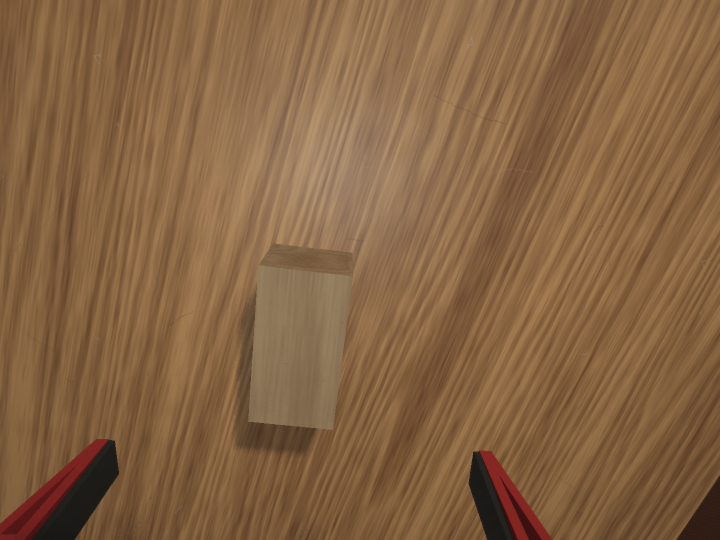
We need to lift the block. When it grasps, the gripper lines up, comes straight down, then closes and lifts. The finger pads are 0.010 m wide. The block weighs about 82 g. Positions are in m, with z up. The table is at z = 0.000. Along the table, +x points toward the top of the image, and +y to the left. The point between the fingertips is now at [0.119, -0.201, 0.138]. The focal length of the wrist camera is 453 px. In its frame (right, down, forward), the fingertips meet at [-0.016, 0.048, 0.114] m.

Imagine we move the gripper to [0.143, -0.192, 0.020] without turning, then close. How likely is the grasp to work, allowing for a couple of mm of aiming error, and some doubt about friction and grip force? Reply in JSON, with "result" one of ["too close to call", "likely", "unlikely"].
{"result": "too close to call"}

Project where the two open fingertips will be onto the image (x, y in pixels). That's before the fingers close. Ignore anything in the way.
[211, 245] and [394, 254]

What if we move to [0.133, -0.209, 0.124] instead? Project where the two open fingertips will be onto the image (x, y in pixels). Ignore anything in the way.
[166, 379] and [490, 390]

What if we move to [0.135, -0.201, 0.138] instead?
[107, 400] and [475, 413]

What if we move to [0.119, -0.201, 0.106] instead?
[167, 386] and [445, 396]

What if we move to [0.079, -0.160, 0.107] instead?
[60, 493] and [320, 500]

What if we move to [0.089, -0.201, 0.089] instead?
[196, 433] and [431, 441]

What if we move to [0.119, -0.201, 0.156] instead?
[74, 518] and [492, 528]
